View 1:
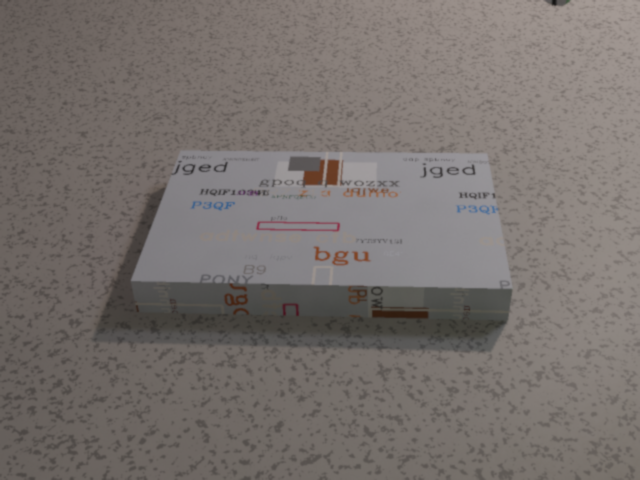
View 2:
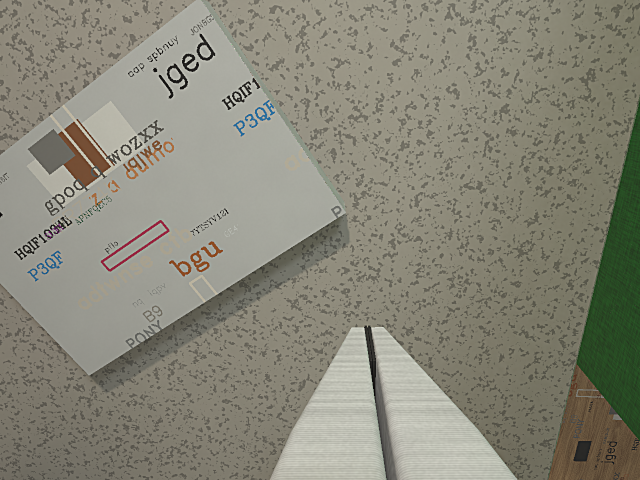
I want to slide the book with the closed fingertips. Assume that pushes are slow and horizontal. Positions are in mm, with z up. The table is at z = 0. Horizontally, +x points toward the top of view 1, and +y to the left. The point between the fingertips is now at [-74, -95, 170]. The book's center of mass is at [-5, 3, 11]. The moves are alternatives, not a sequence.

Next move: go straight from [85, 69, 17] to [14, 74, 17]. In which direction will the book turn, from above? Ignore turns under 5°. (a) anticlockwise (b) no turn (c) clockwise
a

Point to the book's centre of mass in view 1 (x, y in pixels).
[326, 226]

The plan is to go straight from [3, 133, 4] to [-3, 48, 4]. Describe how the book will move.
It slides along with almost no turn.

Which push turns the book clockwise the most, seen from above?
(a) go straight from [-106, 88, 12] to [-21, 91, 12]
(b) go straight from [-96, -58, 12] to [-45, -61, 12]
(a)

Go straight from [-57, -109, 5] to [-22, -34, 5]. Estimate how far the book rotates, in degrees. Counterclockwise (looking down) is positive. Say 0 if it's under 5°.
0

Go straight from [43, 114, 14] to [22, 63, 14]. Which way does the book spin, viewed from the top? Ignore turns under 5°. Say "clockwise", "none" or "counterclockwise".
none

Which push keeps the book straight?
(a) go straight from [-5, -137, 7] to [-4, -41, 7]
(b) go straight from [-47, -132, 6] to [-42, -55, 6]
(a)

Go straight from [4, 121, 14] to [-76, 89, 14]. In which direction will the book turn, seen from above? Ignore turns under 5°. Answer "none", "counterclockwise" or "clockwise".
counterclockwise

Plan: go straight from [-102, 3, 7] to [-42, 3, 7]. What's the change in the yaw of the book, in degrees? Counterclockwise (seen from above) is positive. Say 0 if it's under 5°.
0

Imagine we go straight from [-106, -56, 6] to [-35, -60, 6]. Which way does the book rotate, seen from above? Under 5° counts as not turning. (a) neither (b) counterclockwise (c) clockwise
b

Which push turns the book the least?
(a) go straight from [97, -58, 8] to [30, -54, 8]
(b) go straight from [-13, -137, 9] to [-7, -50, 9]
(b)
